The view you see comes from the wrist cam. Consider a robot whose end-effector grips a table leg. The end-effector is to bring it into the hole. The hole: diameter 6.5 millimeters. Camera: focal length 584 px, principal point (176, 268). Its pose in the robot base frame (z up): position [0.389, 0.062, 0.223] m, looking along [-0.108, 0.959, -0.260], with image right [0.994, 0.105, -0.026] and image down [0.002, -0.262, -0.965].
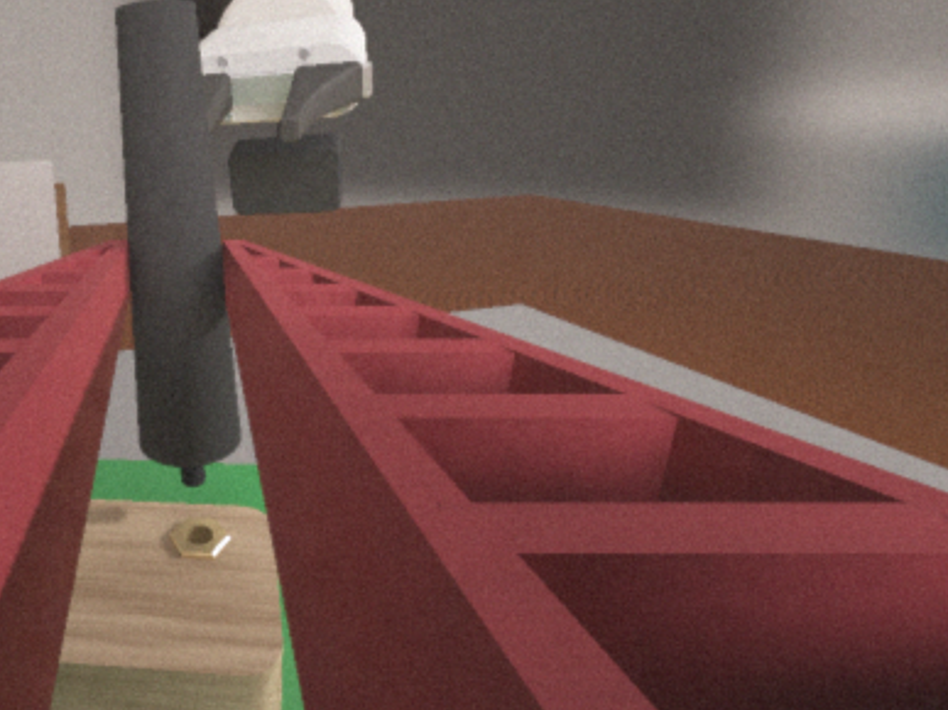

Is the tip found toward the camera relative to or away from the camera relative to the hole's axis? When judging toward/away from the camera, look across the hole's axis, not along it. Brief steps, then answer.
Tip at (193, 480), hole at (199, 534)
Gap along the axis ≈ 7.2 mm
Pushed straight in, it lands at (194, 506)
Its miss has a component of 28.0 px away from the camera
Scale that way ≈ 2.89 px/mm
Offset = 28.0 / 2.89 = 9.7 mm
So: Away
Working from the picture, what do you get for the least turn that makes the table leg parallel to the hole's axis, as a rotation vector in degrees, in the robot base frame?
[-1, 3, 0]
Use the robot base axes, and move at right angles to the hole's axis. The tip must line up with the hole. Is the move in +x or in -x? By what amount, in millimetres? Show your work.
Move right ≈ 1.1 mm, along [1.00, 0.09, 0.00]
Move away from the camera ≈ -9.7 mm, along [-0.09, 1.00, 0.00]
x: 1.1 × 1.0 + -9.7 × -0.09 = 2.0 mm
So: +x, 2.0 mm
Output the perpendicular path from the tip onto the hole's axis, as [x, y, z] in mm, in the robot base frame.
[1.9, -9.6, 0.0]
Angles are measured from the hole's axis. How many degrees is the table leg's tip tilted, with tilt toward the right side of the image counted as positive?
3°
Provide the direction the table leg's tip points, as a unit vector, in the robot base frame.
[0.05, 0.01, -1.00]
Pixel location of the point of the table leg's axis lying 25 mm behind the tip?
(185, 385)
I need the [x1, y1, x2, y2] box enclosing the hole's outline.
[185, 524, 213, 544]
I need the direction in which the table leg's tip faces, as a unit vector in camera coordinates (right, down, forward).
[0.08, 0.96, 0.26]
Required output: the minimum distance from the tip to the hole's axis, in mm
9.8 mm
